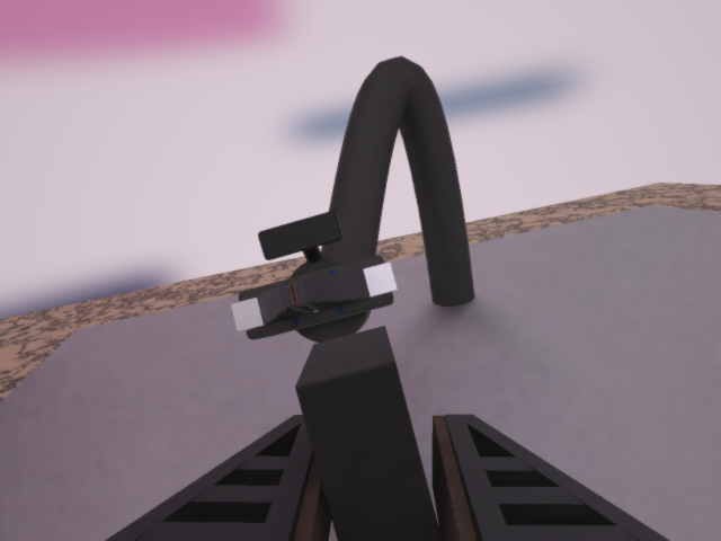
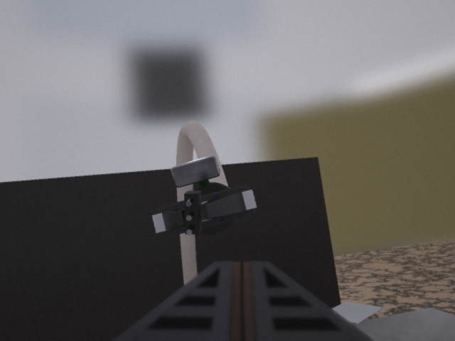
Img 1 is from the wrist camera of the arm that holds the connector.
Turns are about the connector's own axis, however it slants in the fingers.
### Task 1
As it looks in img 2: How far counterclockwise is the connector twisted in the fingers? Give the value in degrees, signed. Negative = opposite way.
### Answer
-14
